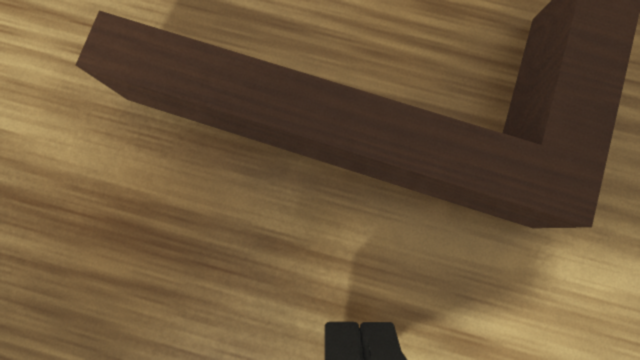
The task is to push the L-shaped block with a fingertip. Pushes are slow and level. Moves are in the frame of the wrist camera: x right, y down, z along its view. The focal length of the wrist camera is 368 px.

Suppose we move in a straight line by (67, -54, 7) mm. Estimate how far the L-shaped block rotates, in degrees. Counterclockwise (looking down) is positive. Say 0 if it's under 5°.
17
